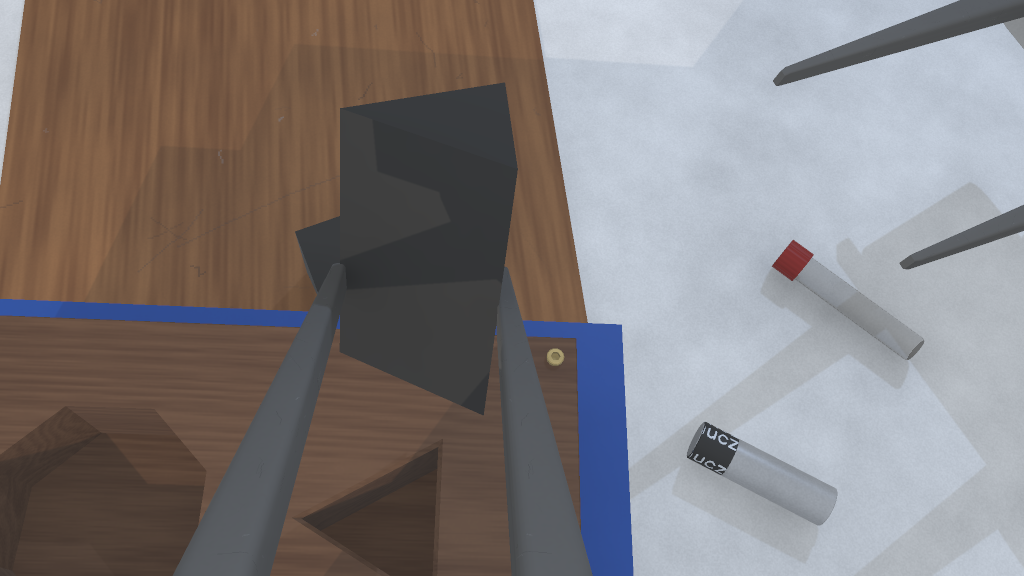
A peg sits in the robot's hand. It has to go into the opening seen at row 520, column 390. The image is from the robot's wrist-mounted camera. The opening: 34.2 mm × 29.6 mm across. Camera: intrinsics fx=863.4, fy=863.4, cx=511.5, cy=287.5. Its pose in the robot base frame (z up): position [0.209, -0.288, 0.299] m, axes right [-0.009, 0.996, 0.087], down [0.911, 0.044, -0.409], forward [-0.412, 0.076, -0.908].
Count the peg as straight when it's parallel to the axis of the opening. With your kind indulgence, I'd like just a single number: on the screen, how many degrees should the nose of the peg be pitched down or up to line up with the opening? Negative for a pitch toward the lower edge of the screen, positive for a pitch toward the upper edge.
+29°
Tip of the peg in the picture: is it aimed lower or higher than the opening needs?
lower
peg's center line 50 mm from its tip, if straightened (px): (435, 244)
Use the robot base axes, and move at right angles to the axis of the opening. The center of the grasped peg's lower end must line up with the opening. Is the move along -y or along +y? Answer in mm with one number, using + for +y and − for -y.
-8.2
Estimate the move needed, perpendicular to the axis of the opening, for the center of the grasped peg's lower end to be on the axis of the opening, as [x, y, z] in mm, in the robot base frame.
[27.6, -8.2, 0.0]
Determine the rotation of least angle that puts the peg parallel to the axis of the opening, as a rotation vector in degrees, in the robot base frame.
[2, 29, 0]
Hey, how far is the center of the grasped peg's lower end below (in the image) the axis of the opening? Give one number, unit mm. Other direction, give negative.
-27.5
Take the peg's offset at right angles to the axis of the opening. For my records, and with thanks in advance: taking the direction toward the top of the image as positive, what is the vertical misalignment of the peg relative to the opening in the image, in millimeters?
+27.5 mm
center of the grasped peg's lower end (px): (434, 356)
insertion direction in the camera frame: [-0.09, 0.41, 0.91]
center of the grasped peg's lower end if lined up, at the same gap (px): (383, 492)
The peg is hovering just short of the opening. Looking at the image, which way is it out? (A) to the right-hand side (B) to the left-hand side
A
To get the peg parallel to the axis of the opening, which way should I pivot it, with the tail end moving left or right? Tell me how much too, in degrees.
left, 2°
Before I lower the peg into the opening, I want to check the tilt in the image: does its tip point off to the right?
No
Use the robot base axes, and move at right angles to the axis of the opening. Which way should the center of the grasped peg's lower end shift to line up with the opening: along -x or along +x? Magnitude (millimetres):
+x, 27.6 mm
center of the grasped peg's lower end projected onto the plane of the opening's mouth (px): (433, 401)
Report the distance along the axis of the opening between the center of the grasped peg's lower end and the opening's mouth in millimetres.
Hard to tell when looking along the axis: about 15 to 36 mm. A look from the side would help.
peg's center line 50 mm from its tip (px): (453, 134)
